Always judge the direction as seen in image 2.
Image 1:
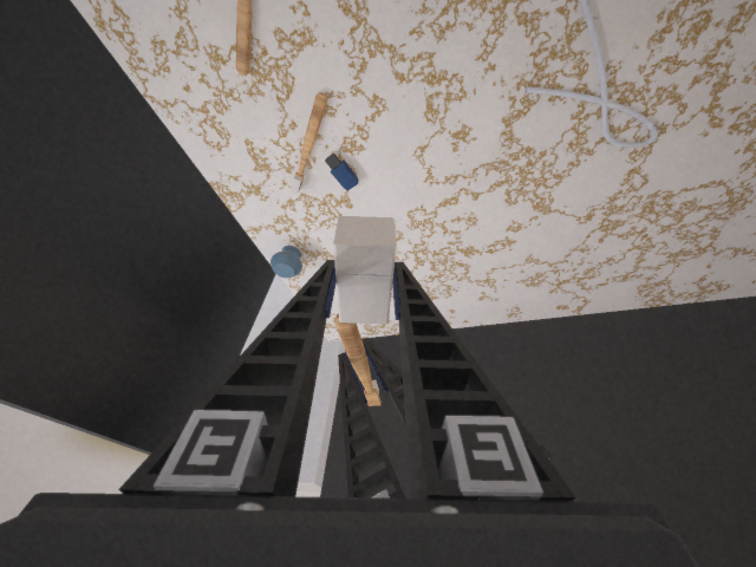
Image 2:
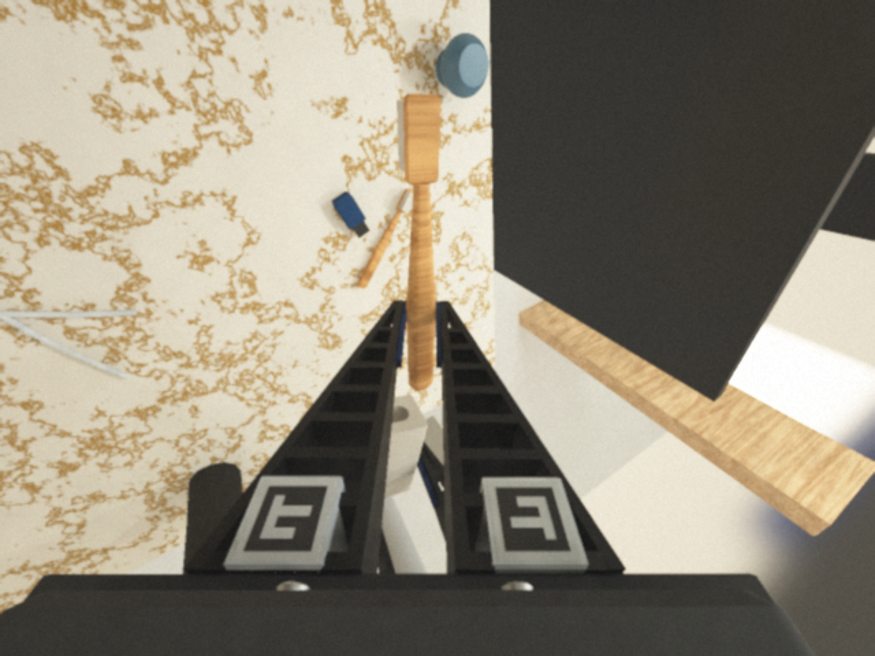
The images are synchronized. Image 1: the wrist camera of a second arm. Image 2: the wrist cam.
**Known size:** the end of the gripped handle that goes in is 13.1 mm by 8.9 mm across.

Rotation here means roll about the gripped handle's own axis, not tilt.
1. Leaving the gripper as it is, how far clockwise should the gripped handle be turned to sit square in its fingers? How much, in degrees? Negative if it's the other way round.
23.9

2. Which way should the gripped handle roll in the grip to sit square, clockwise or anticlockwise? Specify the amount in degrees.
23.9° clockwise
